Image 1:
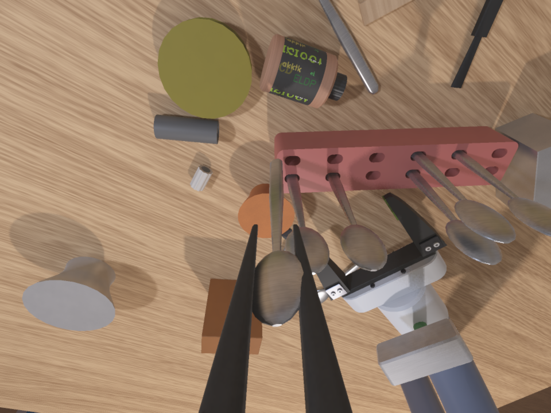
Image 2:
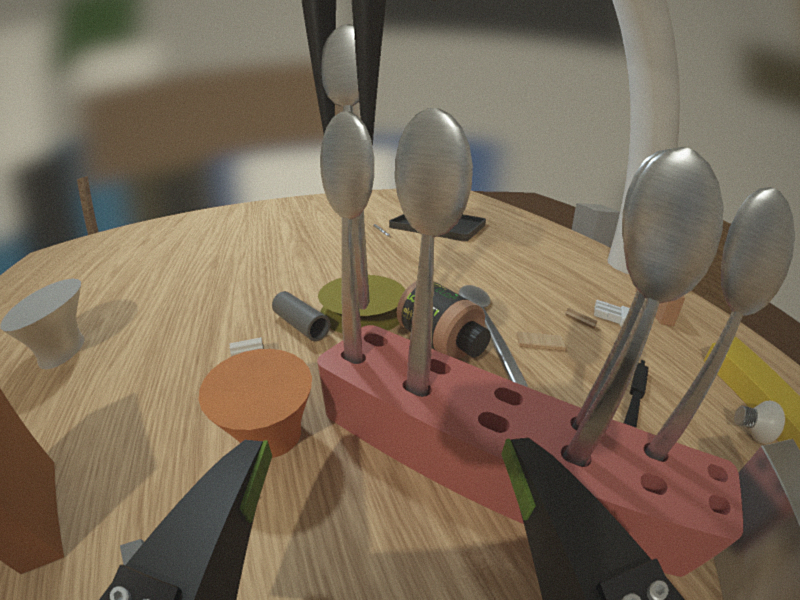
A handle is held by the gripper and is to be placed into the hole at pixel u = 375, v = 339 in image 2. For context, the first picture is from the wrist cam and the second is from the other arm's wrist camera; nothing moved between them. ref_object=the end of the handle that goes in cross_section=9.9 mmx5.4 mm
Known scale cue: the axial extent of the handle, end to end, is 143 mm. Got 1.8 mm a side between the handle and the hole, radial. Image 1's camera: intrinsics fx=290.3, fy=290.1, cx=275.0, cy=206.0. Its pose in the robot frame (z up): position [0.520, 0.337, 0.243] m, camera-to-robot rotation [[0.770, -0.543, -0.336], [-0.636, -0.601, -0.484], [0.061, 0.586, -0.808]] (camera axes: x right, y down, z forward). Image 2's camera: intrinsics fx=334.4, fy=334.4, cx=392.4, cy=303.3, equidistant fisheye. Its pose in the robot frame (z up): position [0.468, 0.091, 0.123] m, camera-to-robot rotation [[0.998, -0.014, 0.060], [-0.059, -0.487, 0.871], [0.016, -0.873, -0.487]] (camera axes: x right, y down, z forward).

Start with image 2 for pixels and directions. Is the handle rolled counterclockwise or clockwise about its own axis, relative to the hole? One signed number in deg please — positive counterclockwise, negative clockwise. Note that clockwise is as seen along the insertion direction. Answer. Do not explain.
16
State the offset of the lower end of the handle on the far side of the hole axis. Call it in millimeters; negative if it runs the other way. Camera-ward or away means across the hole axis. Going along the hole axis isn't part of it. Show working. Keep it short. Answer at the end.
Image 2: leading end at (361,307), hole at (375,339)
Image 1: leading end at (276,160), hole at (292,160)
Let g be the gap along the axis, d the offset away from image 2's camera, and s the offset to the right in image 2
s ≈ -7.1 mm
In image 2 it looks 17.1 mm out along the axis: 0.82 g + 0.58 d + 0.01 s = 17.1
In image 1 it looks -3.2 mm out along the axis: 0.47 g - 0.79 d - 0.4 s = -3.2
Solving: g = 10.9 mm, d = 14.1 mm
Answer: 14.1
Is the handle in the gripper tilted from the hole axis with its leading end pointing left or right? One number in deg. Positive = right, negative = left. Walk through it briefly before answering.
Leading end at (361,307)
50 mm back along its center line: (354,214)
If it were straight, that would be at (359,215)
The difference has a component of 4.9 px left
At about 2.1 px/mm, that's 4.9 / 2.1 = 2.3 mm
Its tail end leans asin(2.3 / 50) = 3° that way, so its leading end points right
Answer: 3
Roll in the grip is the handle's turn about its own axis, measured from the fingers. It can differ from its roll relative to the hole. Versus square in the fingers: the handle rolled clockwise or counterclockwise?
Counterclockwise
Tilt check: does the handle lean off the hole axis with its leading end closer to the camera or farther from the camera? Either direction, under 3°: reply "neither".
neither
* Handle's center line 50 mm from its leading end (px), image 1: (276,195)
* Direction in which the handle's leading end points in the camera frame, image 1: [0.00, -0.59, 0.81]
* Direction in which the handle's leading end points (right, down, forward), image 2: [0.03, 0.89, 0.46]
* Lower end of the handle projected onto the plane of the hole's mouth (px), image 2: (362,325)
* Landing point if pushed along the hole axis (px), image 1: (275,154)
